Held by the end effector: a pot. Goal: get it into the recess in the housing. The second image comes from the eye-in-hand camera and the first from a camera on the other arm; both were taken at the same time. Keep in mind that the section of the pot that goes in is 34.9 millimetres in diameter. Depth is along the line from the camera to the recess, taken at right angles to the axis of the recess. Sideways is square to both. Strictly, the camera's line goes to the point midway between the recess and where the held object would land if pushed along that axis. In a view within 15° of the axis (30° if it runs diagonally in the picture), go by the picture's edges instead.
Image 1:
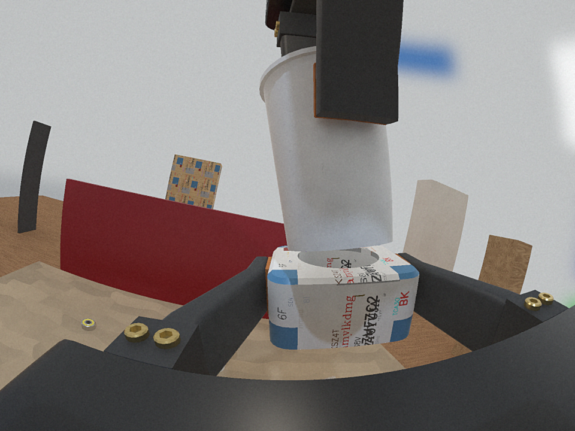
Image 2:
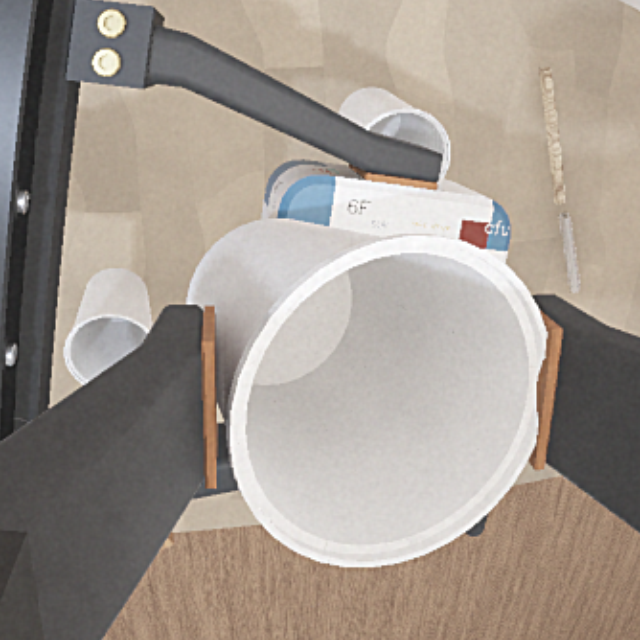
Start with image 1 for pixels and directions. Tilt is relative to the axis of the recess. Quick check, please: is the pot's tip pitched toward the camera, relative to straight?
Yes
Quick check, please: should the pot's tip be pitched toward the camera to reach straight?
No
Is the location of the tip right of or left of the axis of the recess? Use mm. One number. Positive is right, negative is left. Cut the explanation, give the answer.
1
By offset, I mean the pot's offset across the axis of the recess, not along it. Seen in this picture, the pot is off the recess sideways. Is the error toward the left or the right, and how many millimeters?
Toward the right, 1 mm
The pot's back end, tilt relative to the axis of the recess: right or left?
left
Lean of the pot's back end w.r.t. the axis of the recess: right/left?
left
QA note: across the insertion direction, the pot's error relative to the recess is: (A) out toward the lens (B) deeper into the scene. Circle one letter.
A
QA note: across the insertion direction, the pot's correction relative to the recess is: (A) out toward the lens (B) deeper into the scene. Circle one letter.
B
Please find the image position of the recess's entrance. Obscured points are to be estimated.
(338, 255)
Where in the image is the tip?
(340, 245)
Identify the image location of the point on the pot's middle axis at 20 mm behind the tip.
(334, 185)
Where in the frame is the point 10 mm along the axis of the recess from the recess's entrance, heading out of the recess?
(339, 234)
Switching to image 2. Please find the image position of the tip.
(273, 305)
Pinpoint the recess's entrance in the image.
(398, 327)
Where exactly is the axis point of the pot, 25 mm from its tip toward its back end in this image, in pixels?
(315, 340)
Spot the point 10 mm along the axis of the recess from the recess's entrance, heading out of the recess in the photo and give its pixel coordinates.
(410, 342)
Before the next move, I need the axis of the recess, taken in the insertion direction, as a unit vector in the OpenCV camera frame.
[-0.04, -0.16, 0.99]
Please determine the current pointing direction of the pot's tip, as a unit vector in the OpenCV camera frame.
[-0.23, -0.11, 0.97]
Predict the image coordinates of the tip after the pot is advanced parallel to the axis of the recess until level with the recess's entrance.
(267, 288)
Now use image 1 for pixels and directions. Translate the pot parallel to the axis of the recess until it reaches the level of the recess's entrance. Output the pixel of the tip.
(339, 279)
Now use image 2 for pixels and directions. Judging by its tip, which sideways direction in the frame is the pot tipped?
Left
